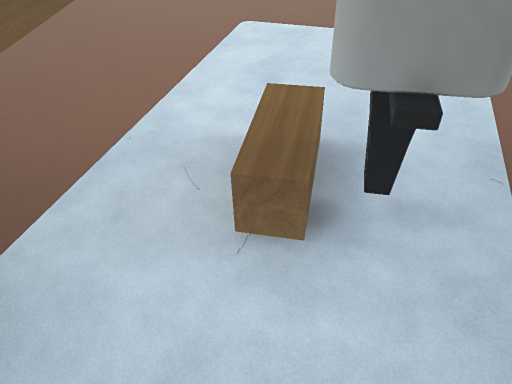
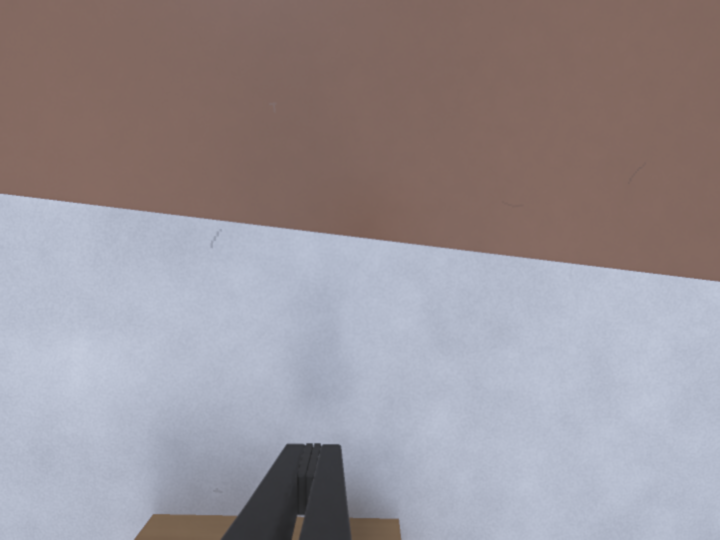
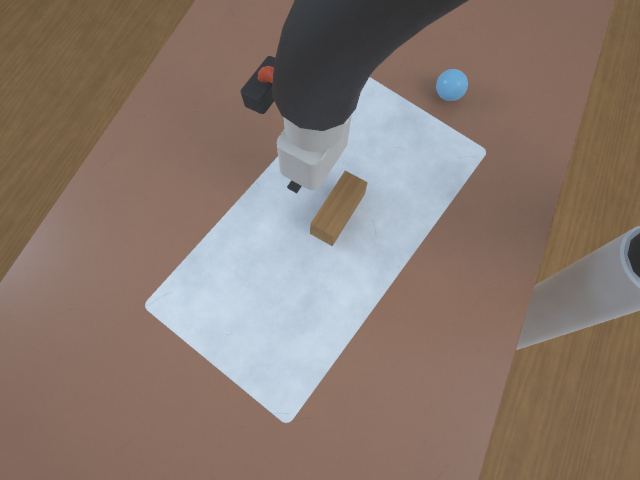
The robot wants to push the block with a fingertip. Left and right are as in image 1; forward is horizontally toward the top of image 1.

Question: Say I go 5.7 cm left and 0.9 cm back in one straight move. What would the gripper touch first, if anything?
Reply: The block
